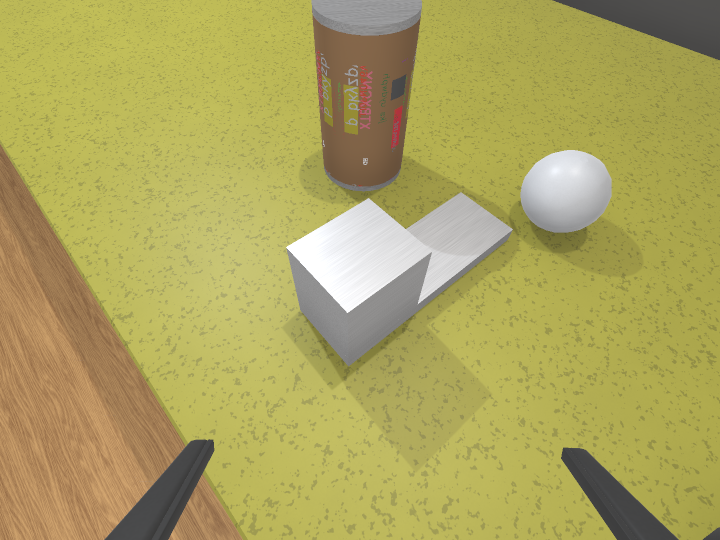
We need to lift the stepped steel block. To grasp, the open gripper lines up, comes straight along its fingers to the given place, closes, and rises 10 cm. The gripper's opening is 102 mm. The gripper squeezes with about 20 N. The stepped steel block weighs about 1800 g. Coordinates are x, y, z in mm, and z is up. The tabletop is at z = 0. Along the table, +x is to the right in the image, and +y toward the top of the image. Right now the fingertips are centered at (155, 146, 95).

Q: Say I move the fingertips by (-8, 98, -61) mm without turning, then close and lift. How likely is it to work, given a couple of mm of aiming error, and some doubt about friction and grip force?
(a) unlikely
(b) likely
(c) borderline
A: c

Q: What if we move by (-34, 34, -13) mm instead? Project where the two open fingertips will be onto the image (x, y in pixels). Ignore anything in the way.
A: (154, 353) and (428, 359)

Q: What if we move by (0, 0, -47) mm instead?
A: (249, 468) and (508, 474)

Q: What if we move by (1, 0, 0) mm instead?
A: (217, 444) and (564, 452)

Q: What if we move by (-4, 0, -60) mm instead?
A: (245, 473) and (487, 478)
